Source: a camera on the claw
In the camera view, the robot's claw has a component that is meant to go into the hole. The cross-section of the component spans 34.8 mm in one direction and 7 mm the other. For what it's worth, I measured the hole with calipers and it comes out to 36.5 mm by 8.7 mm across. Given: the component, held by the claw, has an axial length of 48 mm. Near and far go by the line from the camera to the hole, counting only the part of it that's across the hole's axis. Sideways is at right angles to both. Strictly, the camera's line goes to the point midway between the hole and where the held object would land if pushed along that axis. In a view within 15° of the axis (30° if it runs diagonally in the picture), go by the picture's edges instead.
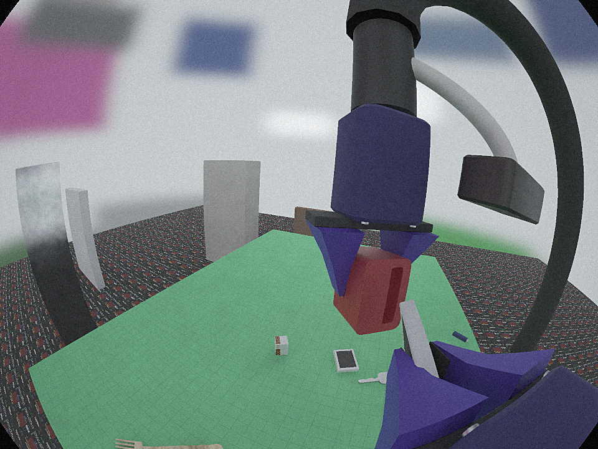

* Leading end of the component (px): [408, 324]
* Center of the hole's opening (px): [392, 296]
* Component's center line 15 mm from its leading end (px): [414, 346]
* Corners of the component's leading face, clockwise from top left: [401, 302], [410, 299], [413, 342], [405, 344]
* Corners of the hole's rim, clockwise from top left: [392, 267], [403, 267], [392, 322], [381, 324]
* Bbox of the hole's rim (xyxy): [381, 267, 403, 324]
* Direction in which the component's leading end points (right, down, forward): [0.17, -0.35, 0.92]
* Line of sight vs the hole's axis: 42 degrees
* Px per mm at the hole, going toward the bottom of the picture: 1.7
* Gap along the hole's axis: 25.3 mm
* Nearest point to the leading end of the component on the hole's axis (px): [419, 314]
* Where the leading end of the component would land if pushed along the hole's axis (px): [383, 304]
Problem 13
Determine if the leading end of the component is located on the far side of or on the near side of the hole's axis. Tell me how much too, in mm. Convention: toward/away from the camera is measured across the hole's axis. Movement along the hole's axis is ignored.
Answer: 2.5 mm to the near side
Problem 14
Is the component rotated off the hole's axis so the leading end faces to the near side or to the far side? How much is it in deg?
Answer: 8 degrees to the far side
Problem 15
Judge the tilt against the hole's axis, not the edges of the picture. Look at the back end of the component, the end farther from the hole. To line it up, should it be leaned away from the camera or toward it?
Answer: Away
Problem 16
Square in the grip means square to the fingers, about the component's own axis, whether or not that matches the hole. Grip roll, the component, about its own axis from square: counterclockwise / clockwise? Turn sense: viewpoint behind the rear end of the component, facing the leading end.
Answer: Counterclockwise
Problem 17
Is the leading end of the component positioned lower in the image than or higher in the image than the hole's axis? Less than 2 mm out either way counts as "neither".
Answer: Lower
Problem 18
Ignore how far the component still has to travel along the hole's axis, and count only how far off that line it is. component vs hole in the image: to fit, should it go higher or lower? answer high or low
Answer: high
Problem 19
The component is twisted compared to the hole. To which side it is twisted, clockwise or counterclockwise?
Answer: Counterclockwise
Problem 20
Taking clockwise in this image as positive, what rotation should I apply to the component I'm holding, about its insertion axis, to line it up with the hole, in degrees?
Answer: +24°
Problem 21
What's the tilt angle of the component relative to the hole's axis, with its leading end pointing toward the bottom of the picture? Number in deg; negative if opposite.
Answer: -25
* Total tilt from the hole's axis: 26 degrees
